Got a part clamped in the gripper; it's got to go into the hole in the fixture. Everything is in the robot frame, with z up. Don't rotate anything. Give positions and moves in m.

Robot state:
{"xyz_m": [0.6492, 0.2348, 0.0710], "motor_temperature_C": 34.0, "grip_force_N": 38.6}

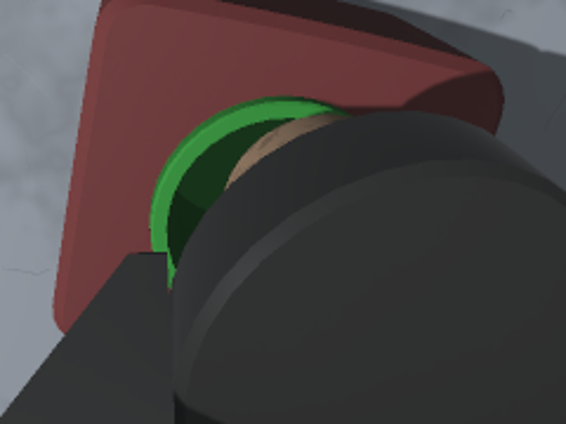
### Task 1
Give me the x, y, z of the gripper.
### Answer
[0.6492, 0.2348, 0.0710]
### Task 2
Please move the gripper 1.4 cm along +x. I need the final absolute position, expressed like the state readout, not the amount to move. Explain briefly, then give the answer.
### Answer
Now at [0.6492, 0.2348, 0.0710]
Move by [0.0140, 0.0000, 0.0000]
x: 0.6492 + 0.0140 = 0.6632
y: 0.2348 + 0.0000 = 0.2348
z: 0.0710 + 0.0000 = 0.0710
Final answer: [0.6632, 0.2348, 0.0710]
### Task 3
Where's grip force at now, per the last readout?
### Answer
38.6 N
